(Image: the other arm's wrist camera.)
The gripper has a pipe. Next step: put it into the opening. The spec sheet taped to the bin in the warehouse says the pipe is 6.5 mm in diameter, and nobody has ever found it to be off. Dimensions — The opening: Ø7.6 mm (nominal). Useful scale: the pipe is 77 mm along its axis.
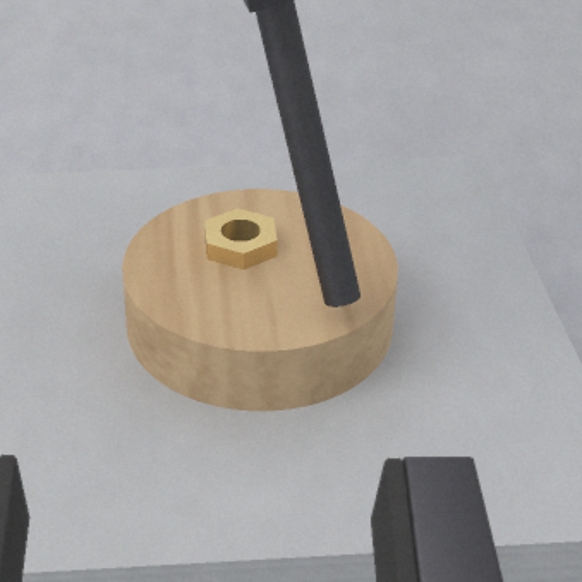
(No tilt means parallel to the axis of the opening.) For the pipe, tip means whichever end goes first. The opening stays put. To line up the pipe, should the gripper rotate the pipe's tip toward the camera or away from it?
Rotate the tip 15° away from the camera.
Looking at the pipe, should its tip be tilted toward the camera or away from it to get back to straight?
away
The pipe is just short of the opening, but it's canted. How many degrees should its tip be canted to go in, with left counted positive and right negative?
+14°
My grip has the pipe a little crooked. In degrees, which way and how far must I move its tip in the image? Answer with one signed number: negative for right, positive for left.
14°
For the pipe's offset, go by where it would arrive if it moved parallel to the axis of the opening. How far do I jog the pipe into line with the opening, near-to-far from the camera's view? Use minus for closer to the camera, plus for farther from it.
+22.1 mm
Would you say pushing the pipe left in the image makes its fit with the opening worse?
No
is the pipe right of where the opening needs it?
yes
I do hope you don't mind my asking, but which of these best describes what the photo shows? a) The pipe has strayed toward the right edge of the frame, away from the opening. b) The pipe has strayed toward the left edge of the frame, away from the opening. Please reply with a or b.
a
